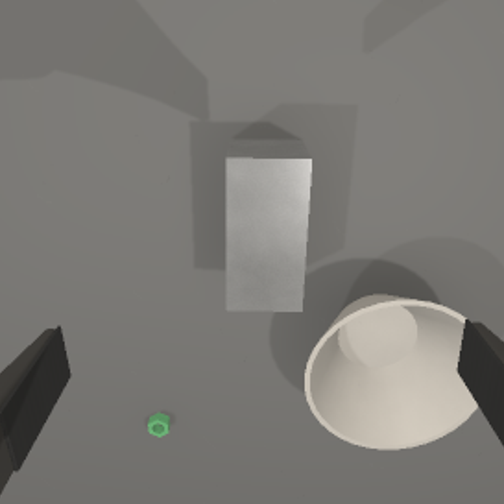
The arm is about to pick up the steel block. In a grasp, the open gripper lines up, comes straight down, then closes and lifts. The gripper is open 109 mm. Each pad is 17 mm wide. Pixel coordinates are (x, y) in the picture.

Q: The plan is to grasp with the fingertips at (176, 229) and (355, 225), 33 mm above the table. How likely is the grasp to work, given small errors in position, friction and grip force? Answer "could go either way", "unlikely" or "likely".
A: could go either way
